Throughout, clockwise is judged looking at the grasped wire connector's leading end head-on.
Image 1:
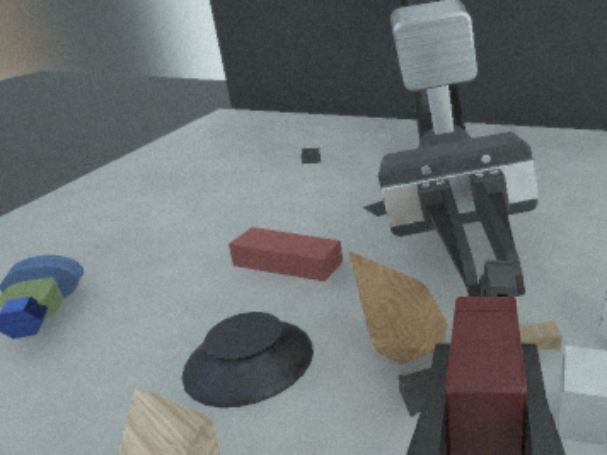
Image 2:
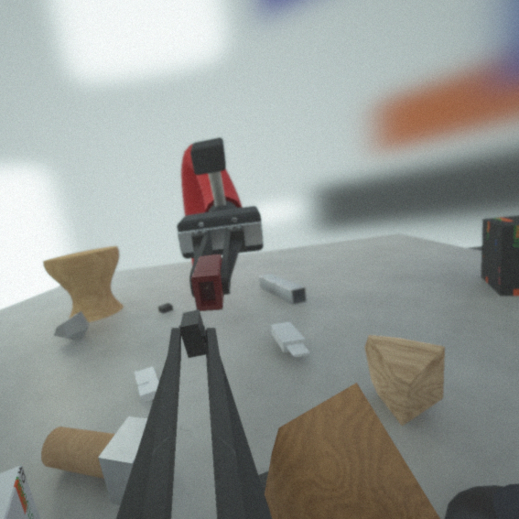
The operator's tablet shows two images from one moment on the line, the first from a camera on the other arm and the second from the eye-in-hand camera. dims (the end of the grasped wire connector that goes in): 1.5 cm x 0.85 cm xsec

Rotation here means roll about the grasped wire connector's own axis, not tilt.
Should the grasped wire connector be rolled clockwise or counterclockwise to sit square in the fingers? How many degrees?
Counterclockwise, 15°

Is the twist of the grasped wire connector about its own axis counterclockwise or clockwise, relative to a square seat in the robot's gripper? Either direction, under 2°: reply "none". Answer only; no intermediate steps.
Clockwise
